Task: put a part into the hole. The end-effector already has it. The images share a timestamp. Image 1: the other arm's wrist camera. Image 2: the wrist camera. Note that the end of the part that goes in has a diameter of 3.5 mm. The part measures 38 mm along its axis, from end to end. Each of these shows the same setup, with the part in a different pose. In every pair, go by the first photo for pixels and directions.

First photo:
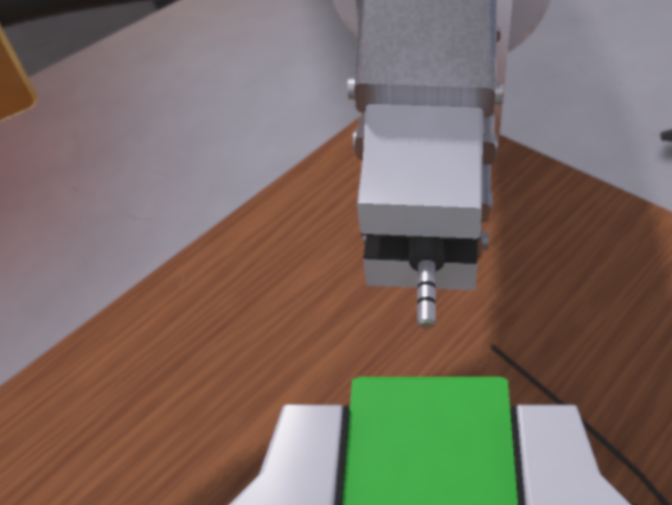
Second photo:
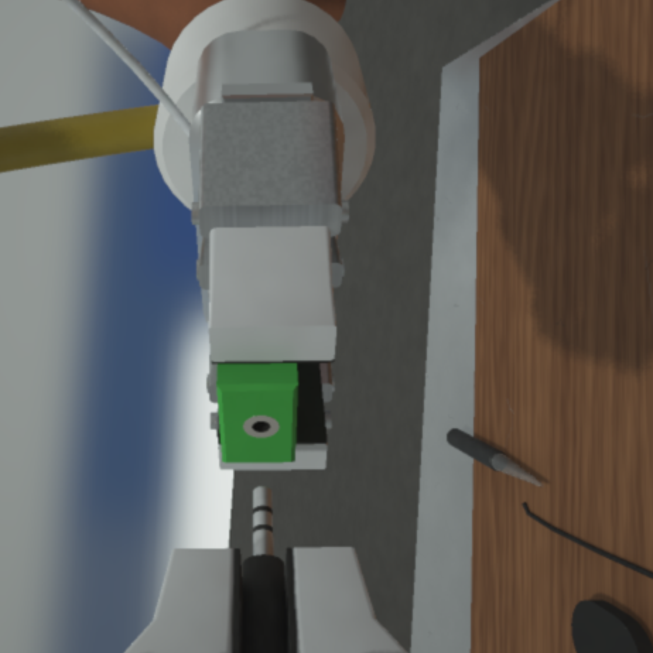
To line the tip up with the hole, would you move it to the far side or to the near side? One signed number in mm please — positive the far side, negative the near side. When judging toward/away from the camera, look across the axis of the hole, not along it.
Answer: 0
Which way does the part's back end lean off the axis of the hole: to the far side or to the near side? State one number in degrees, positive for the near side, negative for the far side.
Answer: 0
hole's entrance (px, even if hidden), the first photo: [426, 397]

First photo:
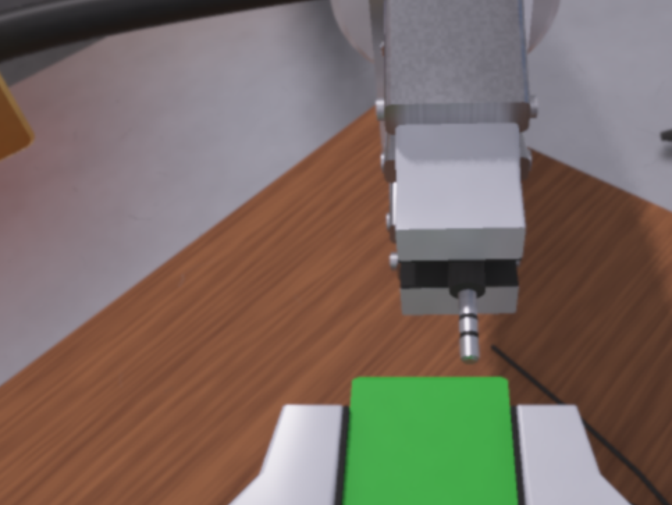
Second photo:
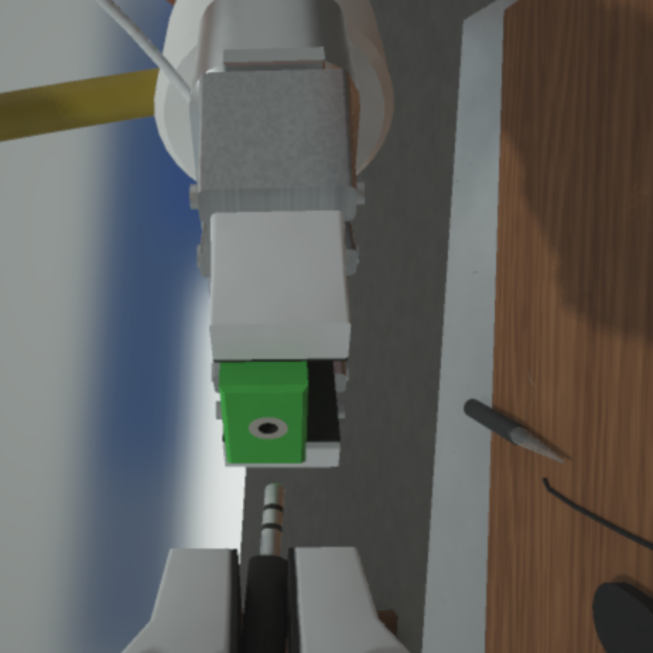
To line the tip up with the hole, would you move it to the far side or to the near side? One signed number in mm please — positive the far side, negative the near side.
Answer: -1
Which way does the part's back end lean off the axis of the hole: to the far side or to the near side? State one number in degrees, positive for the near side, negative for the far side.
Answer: +5
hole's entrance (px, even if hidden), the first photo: [426, 397]

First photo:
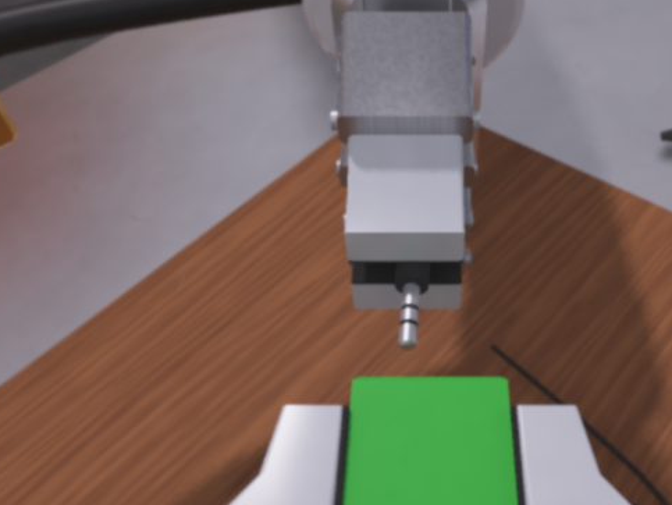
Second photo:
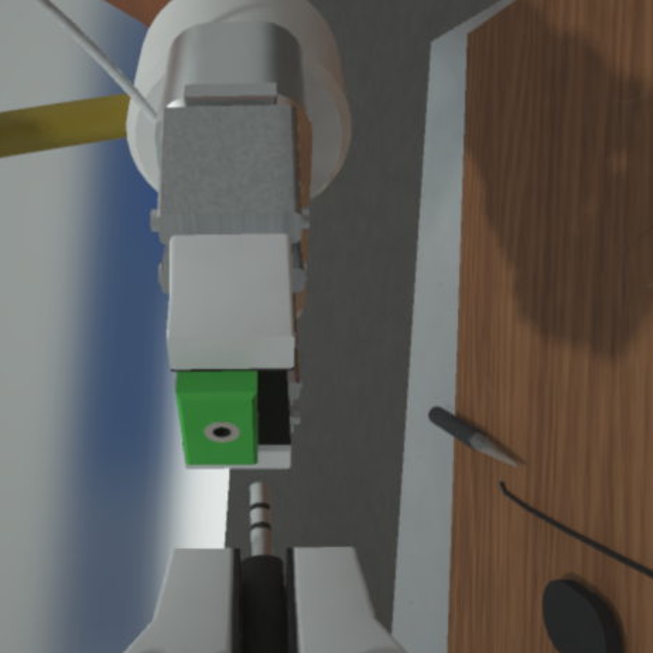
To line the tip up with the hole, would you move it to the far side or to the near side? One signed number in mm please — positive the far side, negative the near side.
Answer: -7
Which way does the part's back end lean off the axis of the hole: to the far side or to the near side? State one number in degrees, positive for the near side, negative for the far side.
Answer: -1
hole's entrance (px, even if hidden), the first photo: [426, 397]
